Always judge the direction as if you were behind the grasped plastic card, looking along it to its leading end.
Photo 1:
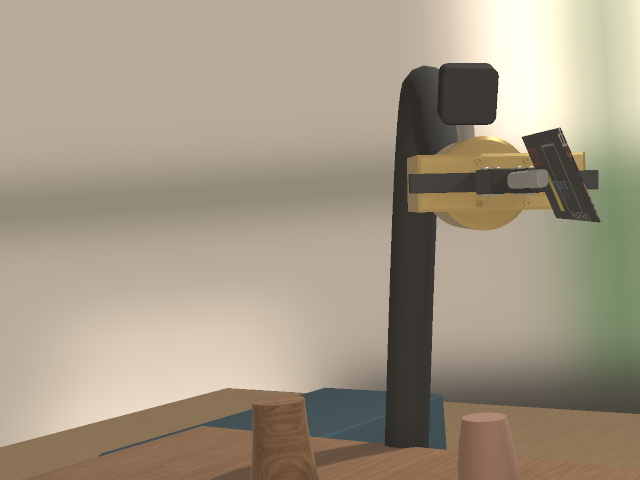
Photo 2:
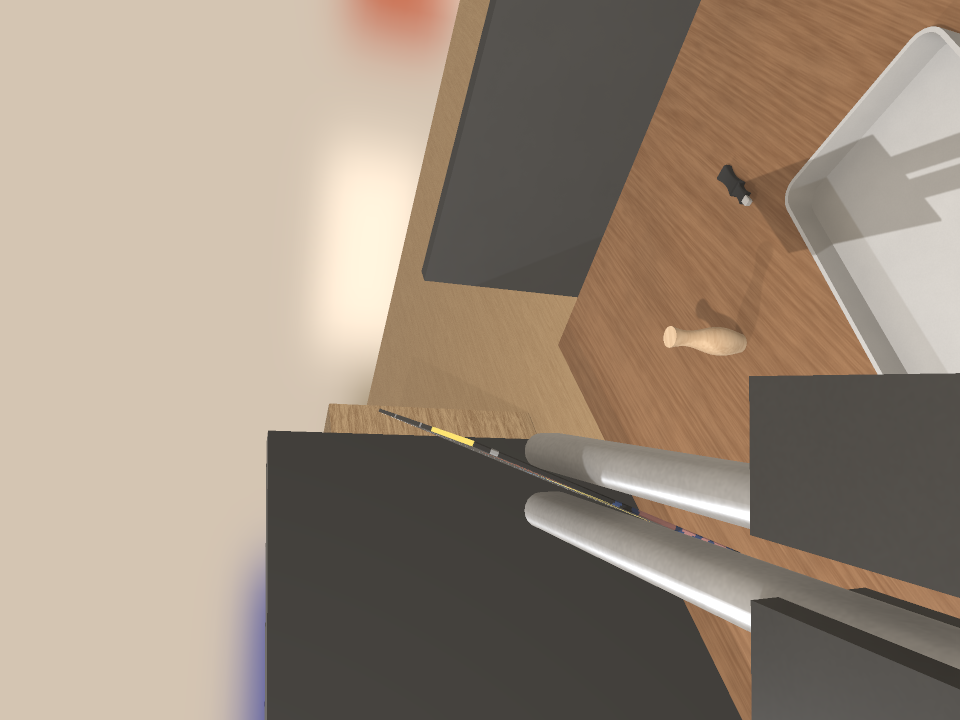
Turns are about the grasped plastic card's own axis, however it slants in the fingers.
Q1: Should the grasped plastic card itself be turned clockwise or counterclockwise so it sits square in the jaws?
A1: Counterclockwise
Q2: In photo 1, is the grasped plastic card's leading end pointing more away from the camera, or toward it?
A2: Toward
